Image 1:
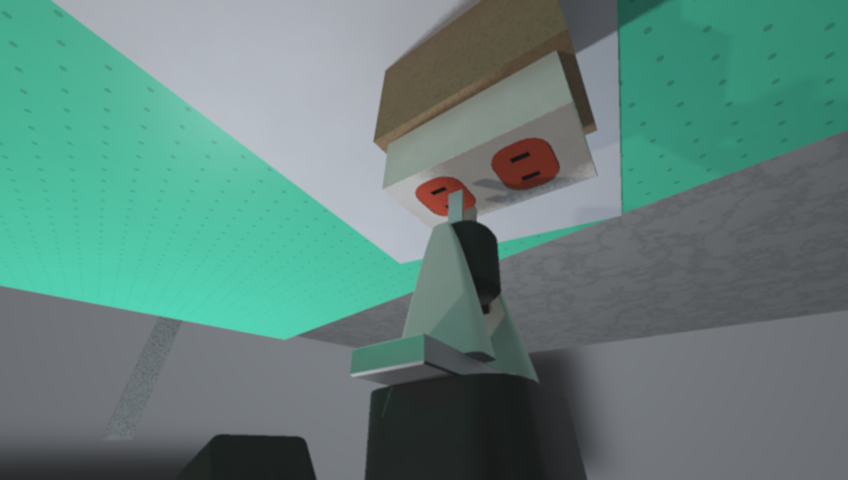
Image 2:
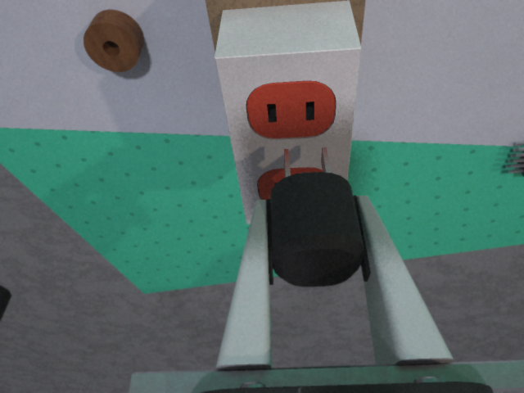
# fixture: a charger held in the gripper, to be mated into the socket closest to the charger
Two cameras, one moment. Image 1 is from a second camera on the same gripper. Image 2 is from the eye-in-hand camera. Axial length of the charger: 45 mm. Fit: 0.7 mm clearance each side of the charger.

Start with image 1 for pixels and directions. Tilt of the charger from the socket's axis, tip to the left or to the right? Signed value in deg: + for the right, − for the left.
+1

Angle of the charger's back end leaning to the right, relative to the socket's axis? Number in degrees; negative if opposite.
-1

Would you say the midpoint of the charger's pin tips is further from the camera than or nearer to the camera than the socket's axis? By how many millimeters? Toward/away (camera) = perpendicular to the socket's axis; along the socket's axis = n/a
Nearer, 9.2 mm

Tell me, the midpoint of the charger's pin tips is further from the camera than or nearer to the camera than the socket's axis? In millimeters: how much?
Nearer, 9.2 mm

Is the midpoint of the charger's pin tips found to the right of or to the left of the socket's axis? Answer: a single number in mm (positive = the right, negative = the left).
+7.7

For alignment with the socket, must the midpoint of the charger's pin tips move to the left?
Yes

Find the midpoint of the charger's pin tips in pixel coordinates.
(463, 200)

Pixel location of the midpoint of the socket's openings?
(446, 198)

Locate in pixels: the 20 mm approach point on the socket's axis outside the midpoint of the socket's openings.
(445, 234)

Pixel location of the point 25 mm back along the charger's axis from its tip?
(463, 250)

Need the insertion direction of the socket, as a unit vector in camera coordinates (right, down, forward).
[0.04, -0.86, 0.51]

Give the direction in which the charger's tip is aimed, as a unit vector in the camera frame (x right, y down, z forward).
[0.06, -0.85, 0.53]

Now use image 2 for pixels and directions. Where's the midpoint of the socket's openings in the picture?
(291, 112)

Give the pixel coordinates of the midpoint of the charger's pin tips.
(304, 154)

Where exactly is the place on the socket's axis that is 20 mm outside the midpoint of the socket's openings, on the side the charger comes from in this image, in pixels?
(292, 153)

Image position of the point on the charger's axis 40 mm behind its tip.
(316, 254)

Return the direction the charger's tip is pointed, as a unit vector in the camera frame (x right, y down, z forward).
[-0.02, -0.76, 0.65]

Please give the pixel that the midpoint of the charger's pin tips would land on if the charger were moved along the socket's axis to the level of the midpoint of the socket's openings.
(303, 136)

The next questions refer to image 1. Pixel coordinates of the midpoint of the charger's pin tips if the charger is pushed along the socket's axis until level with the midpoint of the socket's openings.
(462, 185)

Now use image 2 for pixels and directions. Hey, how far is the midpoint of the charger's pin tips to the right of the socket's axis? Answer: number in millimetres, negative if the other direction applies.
+3.9
